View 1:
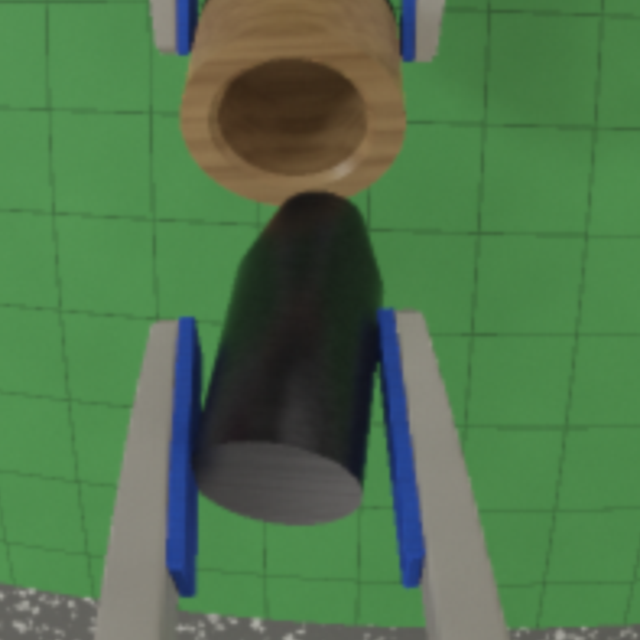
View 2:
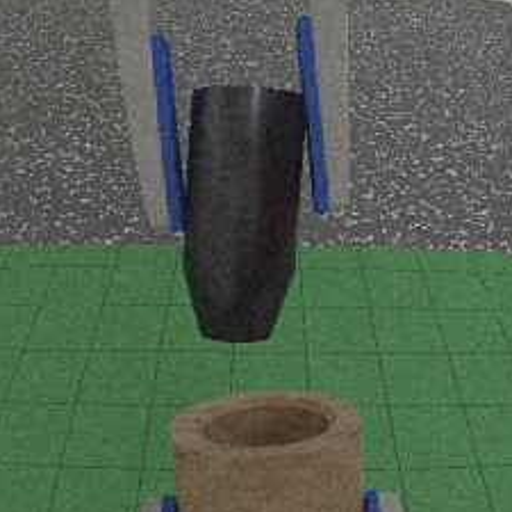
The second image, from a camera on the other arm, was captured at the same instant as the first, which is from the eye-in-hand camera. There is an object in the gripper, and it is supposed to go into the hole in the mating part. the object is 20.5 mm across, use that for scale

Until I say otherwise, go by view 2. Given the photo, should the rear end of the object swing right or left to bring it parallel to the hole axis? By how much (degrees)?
Left, 6.5°
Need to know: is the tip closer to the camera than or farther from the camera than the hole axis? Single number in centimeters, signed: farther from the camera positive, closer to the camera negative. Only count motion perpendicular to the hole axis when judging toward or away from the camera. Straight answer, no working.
0.66
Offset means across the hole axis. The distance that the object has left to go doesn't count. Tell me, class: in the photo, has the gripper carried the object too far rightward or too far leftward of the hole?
It has carried it too far leftward.
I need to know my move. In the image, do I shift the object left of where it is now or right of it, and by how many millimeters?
Right of it, 4.1 mm
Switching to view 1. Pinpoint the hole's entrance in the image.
[292, 126]
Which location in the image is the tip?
[320, 223]
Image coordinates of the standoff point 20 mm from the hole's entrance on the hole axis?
[287, 220]
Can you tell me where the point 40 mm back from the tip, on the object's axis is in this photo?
[279, 463]
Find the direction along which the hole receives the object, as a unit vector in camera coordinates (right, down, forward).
[-0.02, -0.62, 0.78]
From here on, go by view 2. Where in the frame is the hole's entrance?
[264, 419]
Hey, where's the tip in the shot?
[235, 334]
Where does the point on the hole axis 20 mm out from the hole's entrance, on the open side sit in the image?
[257, 309]
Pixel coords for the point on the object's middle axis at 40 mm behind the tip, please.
[248, 113]
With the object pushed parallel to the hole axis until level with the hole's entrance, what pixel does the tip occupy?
[241, 409]
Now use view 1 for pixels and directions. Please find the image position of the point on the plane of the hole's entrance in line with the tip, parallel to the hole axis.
[322, 157]
